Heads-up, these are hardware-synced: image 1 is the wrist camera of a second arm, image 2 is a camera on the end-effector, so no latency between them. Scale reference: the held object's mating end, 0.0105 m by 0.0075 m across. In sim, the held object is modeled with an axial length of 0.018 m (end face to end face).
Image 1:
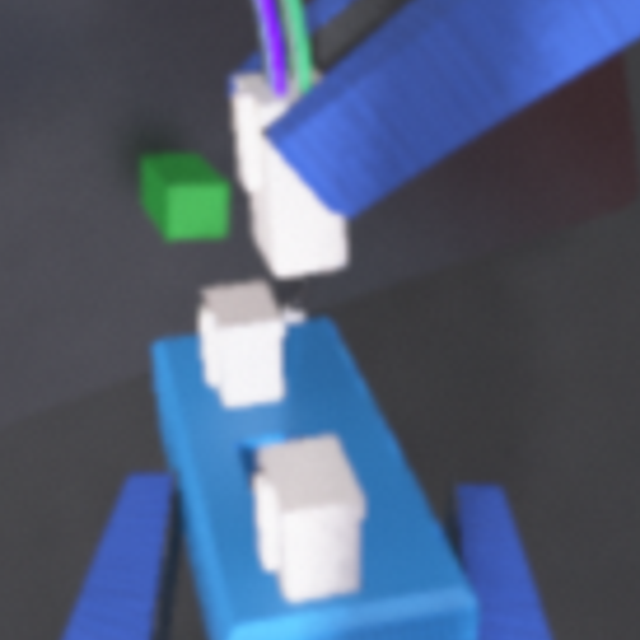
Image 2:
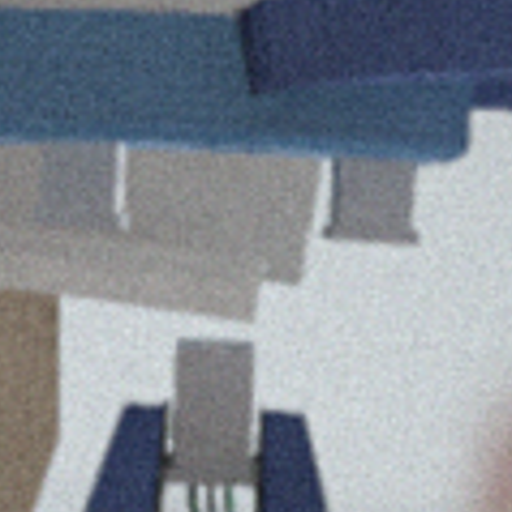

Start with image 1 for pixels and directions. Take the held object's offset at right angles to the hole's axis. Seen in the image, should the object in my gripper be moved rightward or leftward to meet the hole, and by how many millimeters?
Leftward, 4 mm

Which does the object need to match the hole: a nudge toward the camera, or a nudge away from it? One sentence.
It needs a nudge toward the camera.
